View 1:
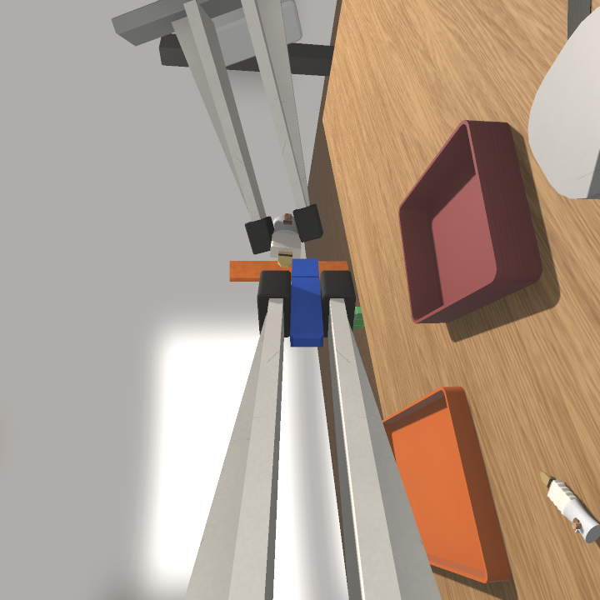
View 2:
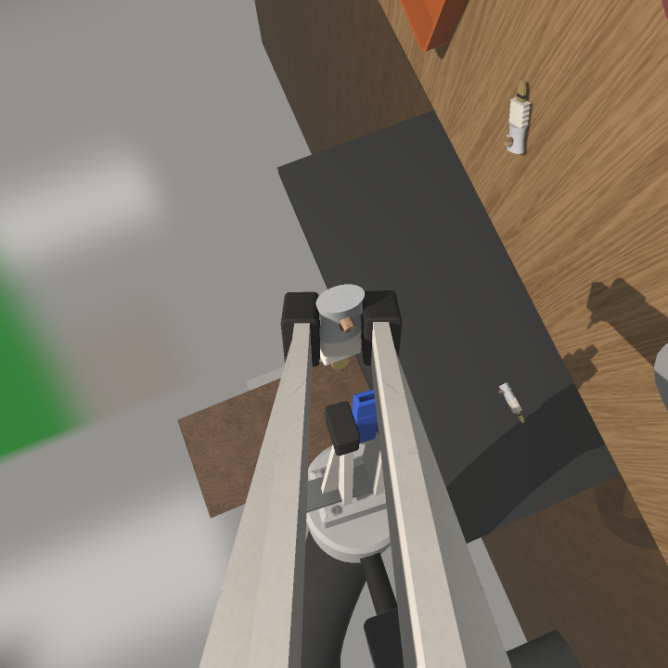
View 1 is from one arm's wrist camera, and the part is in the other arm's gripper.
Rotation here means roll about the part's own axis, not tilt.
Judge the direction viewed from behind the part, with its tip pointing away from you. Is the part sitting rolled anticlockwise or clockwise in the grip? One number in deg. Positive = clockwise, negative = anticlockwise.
-22

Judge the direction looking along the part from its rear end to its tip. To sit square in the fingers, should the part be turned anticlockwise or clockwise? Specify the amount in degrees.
clockwise, 22°

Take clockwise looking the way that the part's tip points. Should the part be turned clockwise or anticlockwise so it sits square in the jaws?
clockwise

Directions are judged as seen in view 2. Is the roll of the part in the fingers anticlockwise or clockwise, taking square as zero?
anticlockwise
